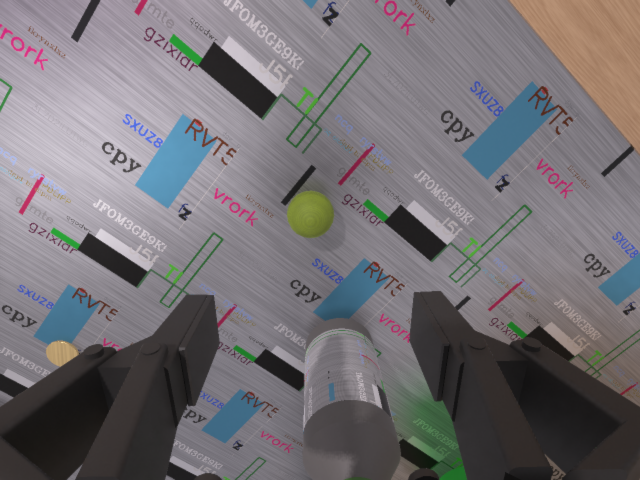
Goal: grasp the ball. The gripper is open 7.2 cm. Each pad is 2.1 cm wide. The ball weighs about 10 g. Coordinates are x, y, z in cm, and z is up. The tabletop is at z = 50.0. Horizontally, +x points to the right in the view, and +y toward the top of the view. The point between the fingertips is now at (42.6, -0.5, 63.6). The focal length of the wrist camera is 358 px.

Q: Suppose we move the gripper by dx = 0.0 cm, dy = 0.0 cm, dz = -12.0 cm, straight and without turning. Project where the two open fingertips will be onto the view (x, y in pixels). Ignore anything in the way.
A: (261, 222) and (365, 221)

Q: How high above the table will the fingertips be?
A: 1.6 cm

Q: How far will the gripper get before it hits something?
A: All the way

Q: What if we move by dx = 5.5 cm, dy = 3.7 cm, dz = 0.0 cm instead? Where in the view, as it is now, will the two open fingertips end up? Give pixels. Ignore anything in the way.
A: (369, 222) and (580, 219)

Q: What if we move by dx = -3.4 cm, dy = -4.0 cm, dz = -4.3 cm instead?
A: (179, 340) and (318, 338)

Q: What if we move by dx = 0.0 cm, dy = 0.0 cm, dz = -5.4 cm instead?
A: (243, 260) and (384, 259)
